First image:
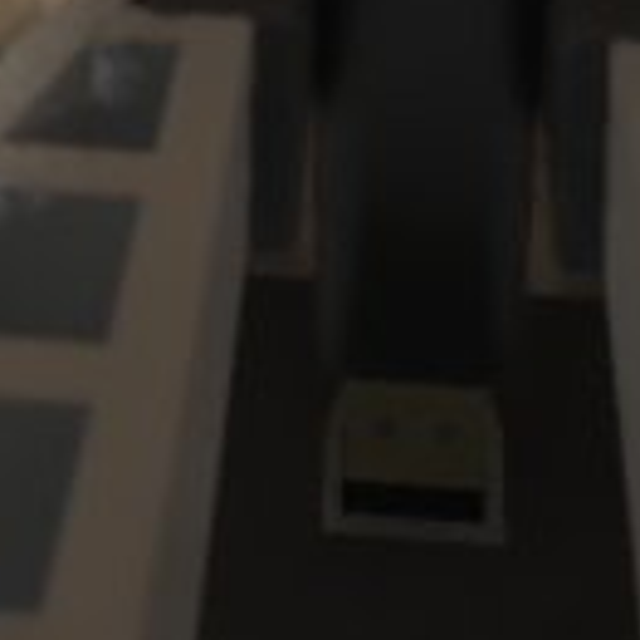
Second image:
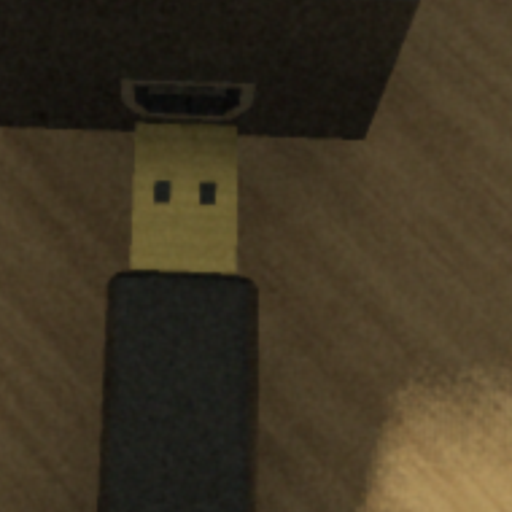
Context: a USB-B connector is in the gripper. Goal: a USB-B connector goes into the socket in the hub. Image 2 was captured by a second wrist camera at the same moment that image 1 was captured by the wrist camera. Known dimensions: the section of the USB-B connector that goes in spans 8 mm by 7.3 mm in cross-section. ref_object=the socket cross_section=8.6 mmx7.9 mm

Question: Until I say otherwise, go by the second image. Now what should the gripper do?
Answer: It's lined up and straight, so slide it straight in.
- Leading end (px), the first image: (415, 419)
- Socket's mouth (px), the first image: (414, 447)
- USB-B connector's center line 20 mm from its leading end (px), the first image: (422, 213)
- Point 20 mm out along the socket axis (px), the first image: (421, 245)
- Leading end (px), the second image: (186, 134)
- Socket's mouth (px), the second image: (186, 100)
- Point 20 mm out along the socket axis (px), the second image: (180, 350)
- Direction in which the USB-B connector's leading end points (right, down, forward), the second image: [0.06, -0.91, 0.41]
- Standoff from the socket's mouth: 2.9 mm
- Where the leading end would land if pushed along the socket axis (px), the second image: (186, 100)
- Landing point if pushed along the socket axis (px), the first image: (414, 447)

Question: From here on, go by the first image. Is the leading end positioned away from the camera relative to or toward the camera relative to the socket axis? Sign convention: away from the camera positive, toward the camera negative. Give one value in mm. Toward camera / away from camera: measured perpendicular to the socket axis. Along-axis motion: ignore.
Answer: 0.0
